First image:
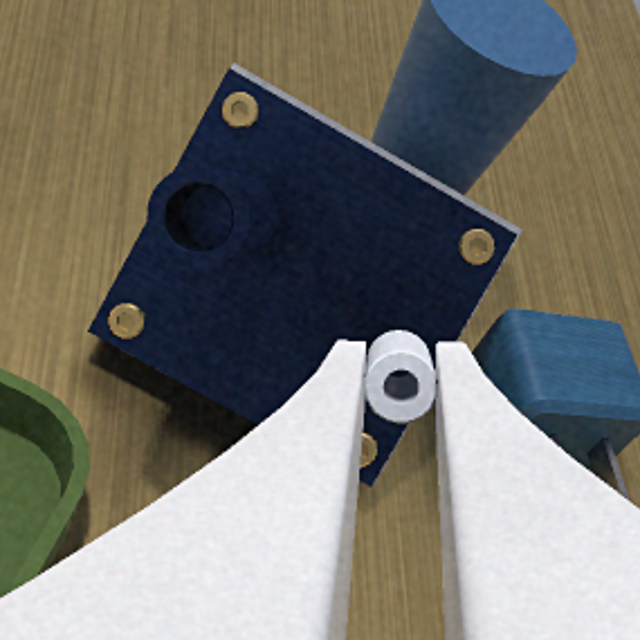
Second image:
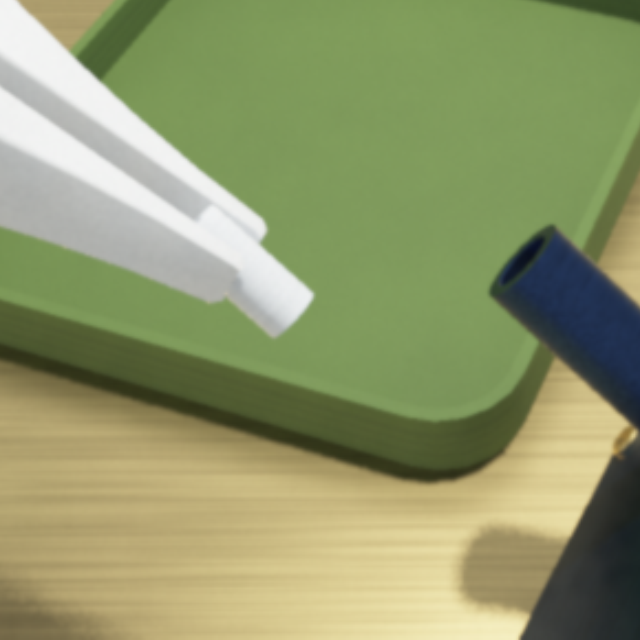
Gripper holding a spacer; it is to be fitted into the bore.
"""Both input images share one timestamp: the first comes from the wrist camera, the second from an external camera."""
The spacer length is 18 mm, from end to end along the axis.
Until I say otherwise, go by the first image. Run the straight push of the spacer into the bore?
Not yet. Shift the spacer 27.9 mm to the left and 17.2 mm toward the top of the picture. Then slide it straight in.
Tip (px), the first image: x=398, y=362
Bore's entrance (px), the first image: x=197, y=217
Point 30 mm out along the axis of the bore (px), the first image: x=152, y=221
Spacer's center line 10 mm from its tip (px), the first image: x=400, y=375
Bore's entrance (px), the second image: x=521, y=260
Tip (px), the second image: x=292, y=315
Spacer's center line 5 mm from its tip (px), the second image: x=265, y=291
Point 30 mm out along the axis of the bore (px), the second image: x=375, y=125
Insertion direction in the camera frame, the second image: [0.71, 0.68, 0.16]
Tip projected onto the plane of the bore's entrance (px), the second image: x=415, y=424
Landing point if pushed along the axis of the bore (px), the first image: x=396, y=338
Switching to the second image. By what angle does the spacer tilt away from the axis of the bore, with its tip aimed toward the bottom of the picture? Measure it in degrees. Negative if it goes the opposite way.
0.0
